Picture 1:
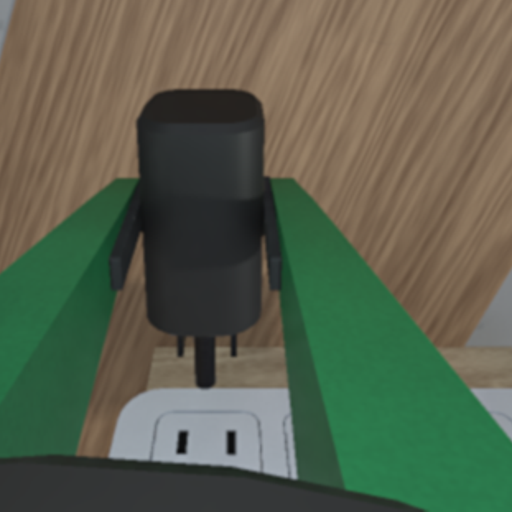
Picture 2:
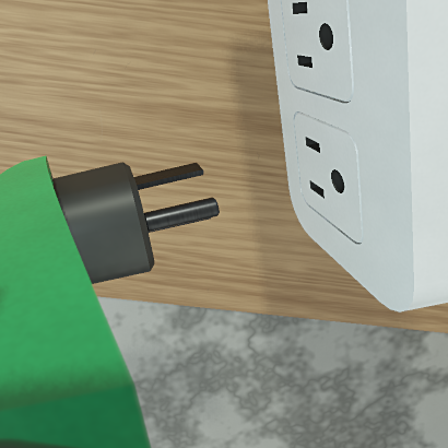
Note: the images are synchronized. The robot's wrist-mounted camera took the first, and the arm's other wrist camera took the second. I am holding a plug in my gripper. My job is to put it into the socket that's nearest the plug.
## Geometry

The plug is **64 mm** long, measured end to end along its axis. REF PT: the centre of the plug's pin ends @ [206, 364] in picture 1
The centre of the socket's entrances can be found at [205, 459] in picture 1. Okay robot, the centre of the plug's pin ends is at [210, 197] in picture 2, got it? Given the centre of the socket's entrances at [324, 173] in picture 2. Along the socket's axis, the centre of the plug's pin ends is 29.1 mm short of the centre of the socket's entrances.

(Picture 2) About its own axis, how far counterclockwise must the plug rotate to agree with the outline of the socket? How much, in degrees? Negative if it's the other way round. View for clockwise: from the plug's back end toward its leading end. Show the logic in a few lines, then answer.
Across its leading end, its midline runs from [205, 171] to [214, 221]
Matched to the socket, that would run from [205, 171] to [214, 221]
So it's rolled about 0°
Answer: 0
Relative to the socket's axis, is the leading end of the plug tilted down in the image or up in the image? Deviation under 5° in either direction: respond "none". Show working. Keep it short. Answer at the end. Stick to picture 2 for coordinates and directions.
Leading end at [210, 197]
30 mm back along its center line: [96, 223]
If it were straight, that would be at [96, 222]
The difference has a component of 0.2 px down in the image
At about 3.85 px/mm, that's 0.2 / 3.85 = 0.1 mm
Its back end leans asin(0.1 / 30) = 0° that way
Answer: none
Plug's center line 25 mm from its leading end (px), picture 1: [205, 272]
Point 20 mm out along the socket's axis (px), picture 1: [204, 395]
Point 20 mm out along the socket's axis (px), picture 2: [245, 191]
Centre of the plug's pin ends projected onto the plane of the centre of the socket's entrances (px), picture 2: [324, 171]
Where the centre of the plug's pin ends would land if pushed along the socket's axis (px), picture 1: [208, 459]
